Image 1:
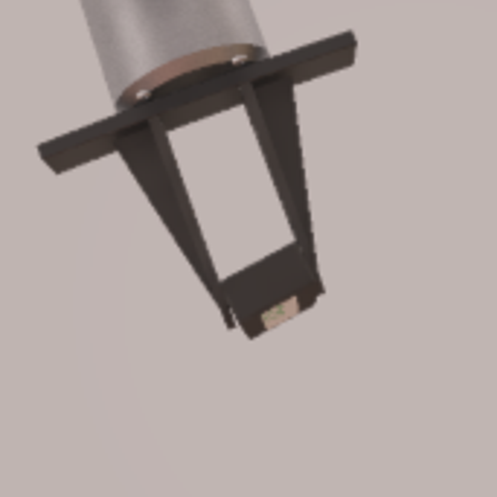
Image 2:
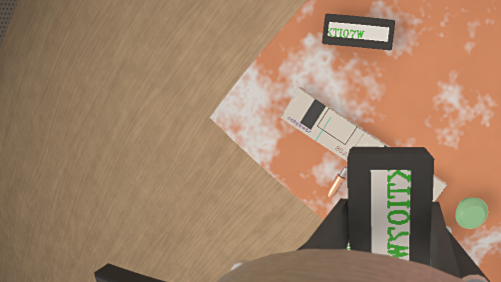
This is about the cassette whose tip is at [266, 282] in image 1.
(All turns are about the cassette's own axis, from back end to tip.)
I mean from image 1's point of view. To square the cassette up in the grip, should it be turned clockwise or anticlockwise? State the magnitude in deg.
Clockwise, 7.6°
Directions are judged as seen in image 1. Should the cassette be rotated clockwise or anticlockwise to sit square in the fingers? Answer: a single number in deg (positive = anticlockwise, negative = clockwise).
-7.6
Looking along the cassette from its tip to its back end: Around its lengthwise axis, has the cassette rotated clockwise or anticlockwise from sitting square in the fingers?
Anticlockwise
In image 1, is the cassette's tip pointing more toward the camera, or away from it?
Toward
